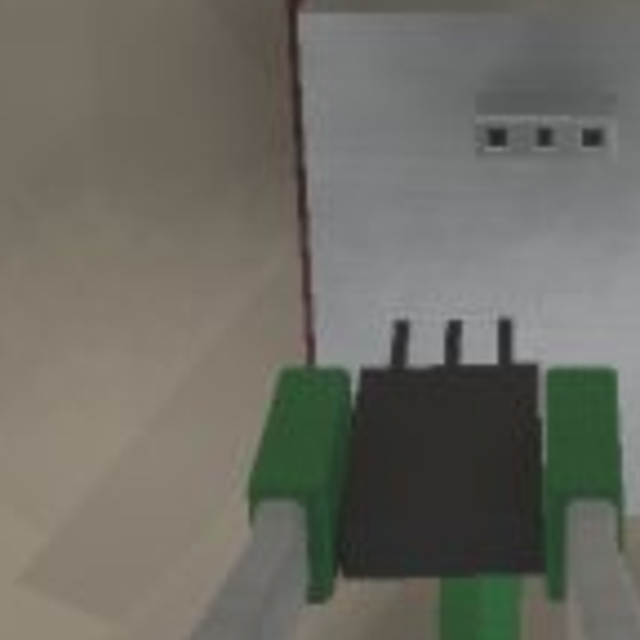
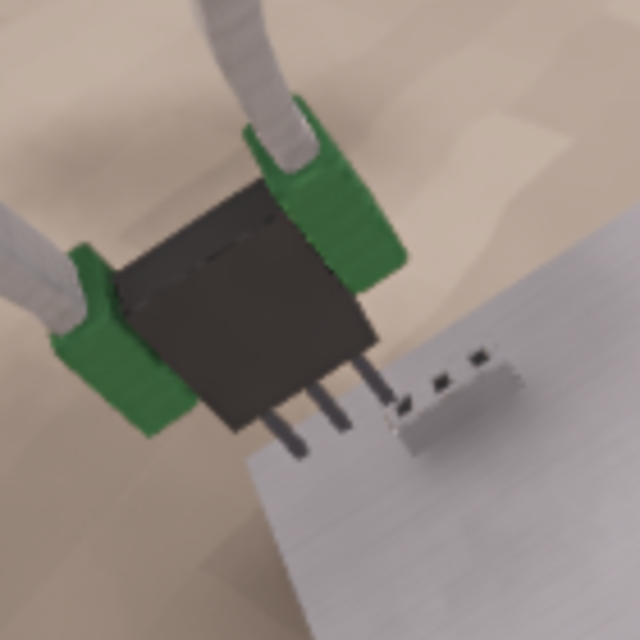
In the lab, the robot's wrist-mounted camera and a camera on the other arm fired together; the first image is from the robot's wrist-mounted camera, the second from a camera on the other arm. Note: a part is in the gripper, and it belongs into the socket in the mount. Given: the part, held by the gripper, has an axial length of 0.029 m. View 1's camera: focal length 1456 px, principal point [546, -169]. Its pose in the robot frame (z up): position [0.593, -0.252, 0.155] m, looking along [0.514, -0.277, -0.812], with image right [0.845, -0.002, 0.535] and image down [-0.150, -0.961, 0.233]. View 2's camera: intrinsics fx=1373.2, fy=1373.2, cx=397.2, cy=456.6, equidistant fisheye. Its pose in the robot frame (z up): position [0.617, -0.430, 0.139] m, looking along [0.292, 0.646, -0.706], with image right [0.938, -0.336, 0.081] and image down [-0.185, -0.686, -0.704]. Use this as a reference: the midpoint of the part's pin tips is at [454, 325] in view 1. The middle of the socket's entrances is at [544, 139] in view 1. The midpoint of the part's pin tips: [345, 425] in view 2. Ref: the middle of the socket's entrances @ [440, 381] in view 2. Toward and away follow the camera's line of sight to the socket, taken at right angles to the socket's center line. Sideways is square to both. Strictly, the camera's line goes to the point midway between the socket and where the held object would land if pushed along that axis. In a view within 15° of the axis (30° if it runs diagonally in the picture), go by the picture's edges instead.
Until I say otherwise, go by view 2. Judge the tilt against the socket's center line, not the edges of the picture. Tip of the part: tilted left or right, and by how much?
Left by 2°
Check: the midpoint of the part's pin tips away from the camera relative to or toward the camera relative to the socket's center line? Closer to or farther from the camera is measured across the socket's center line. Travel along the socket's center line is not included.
toward
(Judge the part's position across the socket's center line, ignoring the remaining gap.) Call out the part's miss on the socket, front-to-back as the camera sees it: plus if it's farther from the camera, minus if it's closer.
-10 mm
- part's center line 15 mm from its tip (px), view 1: [448, 428]
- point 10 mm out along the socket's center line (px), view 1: [543, 187]
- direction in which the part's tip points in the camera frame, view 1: [-0.03, -0.28, 0.96]
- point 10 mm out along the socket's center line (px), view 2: [401, 332]
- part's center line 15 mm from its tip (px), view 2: [273, 338]
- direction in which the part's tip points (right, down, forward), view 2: [0.41, 0.51, 0.76]
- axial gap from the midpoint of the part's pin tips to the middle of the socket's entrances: 15 mm
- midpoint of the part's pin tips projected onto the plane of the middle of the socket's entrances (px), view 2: [412, 498]
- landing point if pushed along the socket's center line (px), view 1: [464, 239]
